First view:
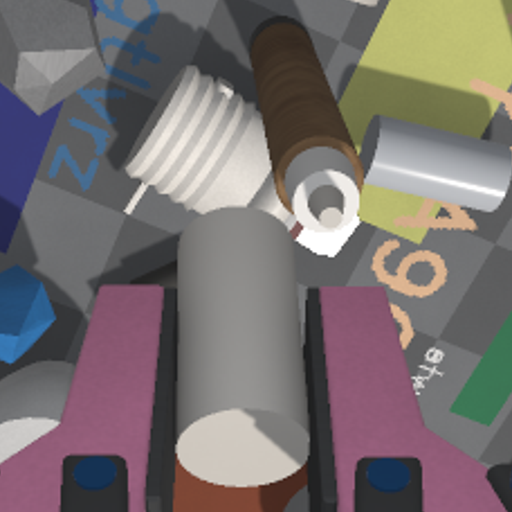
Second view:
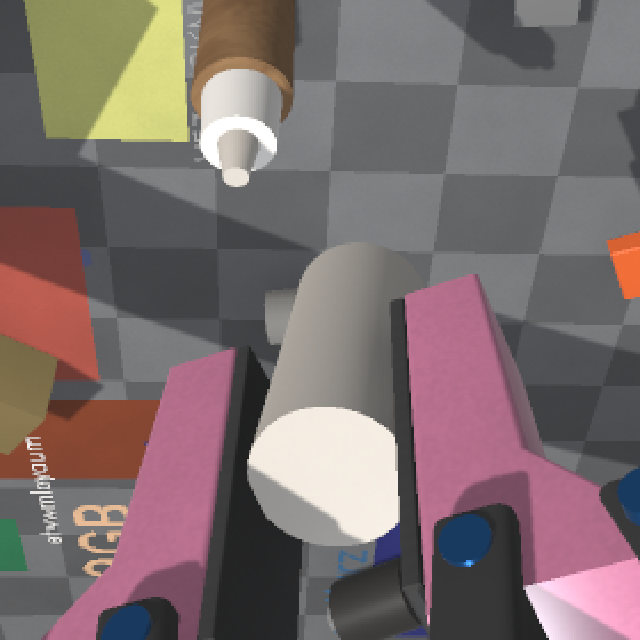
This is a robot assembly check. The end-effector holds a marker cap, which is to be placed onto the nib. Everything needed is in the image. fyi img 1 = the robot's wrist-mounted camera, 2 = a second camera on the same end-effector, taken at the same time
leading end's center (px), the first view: (235, 247)
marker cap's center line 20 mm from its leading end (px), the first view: (239, 351)
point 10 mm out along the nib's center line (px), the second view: (232, 225)

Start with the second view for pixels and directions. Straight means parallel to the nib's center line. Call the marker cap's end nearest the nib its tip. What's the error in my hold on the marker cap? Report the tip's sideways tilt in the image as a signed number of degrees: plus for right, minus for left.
8°

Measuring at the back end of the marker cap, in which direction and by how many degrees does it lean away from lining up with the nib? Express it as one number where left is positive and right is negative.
+8°
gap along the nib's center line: 25.0 mm
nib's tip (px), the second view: (236, 177)

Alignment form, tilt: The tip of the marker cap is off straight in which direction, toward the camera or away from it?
The tip is off straight by 20° away from the camera.

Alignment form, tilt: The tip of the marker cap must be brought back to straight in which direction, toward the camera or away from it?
The tip must be brought back 20° toward the camera.
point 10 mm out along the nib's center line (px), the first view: (337, 241)
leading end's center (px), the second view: (362, 299)
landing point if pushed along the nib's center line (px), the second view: (356, 170)

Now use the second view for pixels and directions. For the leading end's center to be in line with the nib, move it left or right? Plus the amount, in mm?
18.1 mm left

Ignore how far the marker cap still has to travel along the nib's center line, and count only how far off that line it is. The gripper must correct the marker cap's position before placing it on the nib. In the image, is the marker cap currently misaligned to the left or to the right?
To the right
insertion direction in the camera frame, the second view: [-0.03, -0.63, 0.78]
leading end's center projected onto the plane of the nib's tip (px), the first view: (230, 188)
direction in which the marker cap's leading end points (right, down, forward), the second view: [0.10, -0.33, 0.94]

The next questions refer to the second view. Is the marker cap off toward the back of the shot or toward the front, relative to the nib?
Toward the front

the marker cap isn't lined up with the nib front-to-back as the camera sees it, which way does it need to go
back, away from the camera
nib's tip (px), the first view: (330, 218)
